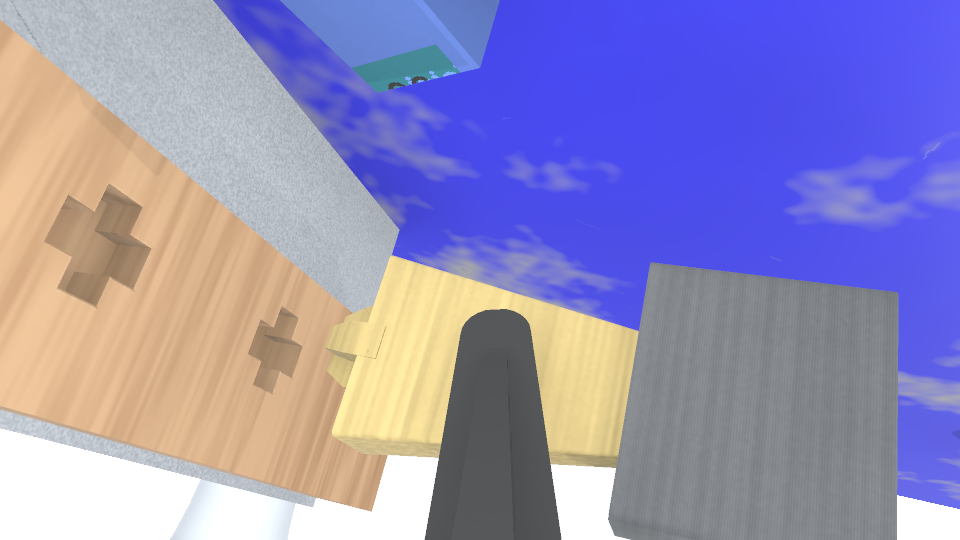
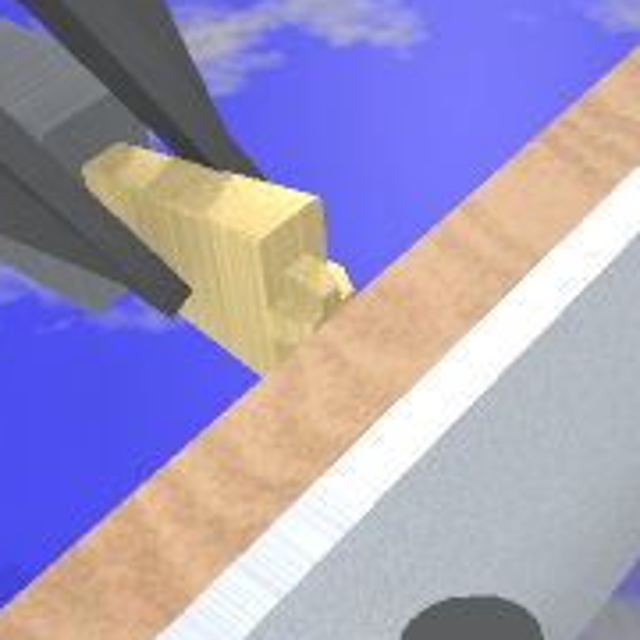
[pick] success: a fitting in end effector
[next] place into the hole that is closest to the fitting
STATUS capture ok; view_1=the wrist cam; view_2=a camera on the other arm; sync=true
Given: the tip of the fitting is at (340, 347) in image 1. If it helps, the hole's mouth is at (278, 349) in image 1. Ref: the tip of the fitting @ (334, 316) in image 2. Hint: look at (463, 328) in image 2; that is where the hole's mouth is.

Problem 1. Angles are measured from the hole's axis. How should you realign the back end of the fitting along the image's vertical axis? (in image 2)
Tilt it down
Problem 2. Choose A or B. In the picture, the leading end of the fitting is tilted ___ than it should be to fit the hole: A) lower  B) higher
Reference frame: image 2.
A
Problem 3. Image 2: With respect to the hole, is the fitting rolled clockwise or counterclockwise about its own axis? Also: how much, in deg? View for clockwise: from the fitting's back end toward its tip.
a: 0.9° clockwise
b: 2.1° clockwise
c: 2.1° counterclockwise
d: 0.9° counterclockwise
b
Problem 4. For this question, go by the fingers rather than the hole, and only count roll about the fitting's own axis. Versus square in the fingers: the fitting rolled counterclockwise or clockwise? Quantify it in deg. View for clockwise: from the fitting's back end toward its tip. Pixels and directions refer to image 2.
24.5° counterclockwise
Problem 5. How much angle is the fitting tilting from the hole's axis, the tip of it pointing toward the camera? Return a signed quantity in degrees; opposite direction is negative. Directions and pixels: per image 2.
2.3
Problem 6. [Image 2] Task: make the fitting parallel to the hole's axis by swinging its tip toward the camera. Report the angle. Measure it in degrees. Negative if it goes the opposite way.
-2.3
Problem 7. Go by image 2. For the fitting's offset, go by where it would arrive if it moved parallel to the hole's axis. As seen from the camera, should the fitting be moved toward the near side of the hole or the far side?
far
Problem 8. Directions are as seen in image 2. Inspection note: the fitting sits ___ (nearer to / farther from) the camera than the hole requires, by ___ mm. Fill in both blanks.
Nearer to, 5.3 mm
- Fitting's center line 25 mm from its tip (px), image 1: (490, 374)
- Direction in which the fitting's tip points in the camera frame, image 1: [-0.95, -0.13, 0.30]
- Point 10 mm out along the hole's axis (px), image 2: (406, 302)
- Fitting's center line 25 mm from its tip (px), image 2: (208, 251)
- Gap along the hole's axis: 17.0 mm
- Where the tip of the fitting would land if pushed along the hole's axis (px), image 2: (431, 360)
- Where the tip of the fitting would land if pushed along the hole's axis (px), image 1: (253, 333)
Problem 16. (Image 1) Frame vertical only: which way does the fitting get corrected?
Toward the bottom
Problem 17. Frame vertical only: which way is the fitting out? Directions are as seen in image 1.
Toward the top
